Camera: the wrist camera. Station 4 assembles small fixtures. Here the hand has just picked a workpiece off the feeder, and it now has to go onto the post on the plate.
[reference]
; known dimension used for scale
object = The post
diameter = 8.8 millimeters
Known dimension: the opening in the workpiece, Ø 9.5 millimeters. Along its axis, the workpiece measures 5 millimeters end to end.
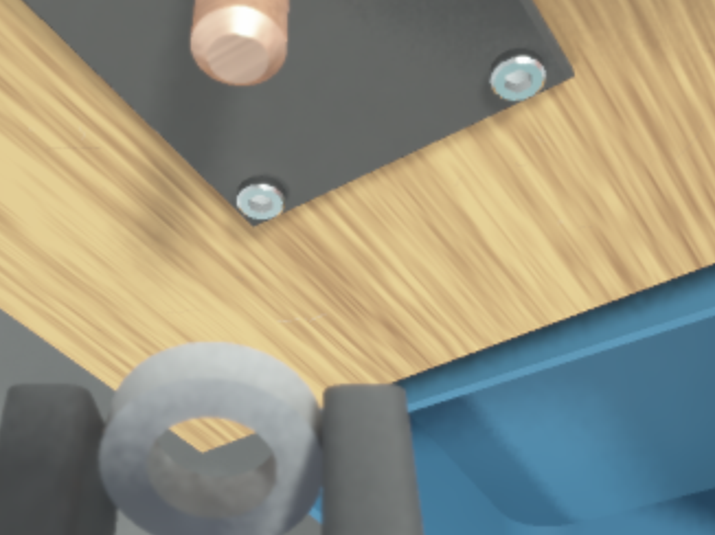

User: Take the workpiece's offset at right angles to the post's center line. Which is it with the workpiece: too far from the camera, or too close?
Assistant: Too far from the camera, 4 mm.

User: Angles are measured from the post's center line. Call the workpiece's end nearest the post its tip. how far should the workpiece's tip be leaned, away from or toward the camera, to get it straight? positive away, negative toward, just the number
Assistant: -18.8°

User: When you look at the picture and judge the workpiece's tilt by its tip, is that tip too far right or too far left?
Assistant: The tip is too far right.

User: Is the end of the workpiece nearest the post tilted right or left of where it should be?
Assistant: right

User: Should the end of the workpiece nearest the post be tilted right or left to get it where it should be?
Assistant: left
